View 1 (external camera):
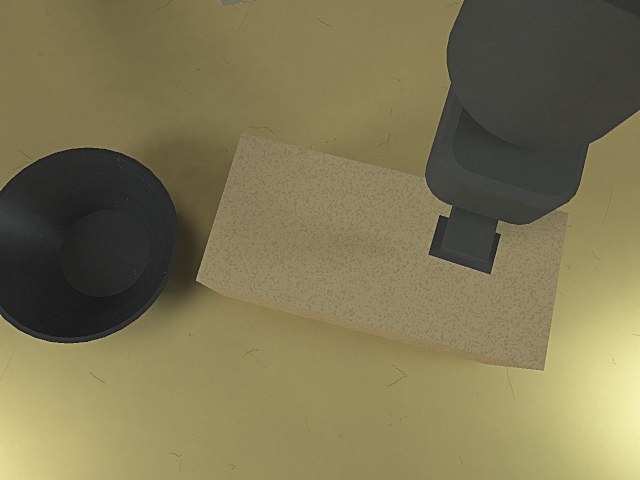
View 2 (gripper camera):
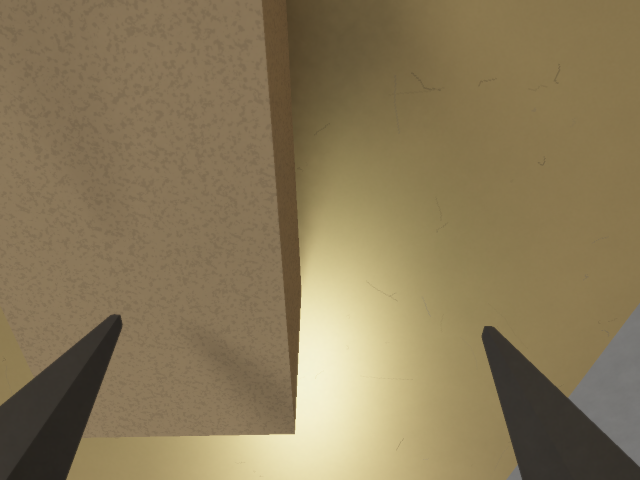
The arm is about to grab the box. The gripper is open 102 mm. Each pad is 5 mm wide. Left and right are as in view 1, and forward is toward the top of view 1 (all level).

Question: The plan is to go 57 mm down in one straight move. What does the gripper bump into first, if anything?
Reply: The box
